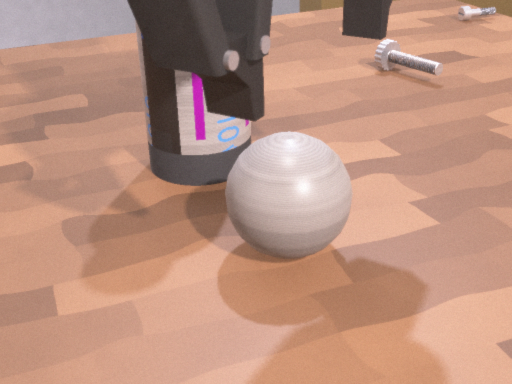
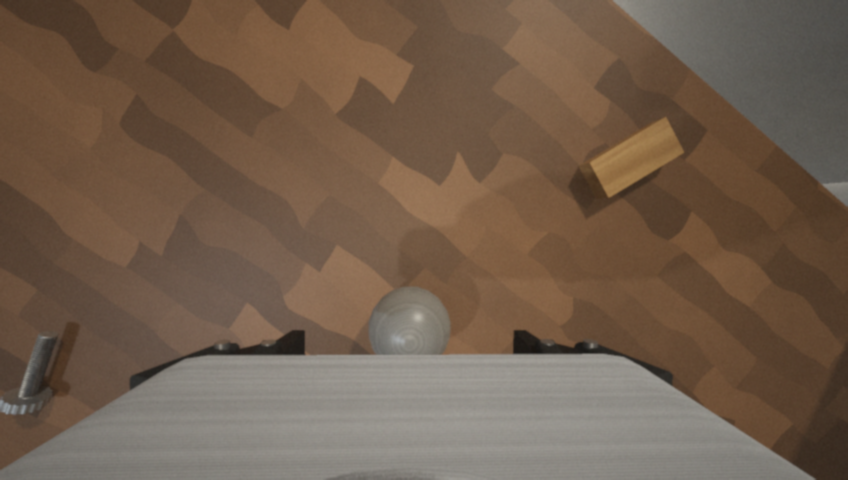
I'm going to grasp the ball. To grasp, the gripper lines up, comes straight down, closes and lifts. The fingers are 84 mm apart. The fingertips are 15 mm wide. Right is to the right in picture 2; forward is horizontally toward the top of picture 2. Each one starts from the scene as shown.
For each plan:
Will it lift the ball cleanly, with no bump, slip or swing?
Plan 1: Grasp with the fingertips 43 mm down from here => Yes
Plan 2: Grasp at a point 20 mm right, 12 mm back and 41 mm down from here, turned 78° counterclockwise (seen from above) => No
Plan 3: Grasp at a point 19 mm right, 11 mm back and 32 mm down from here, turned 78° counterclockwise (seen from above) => No
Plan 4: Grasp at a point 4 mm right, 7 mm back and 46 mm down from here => Yes
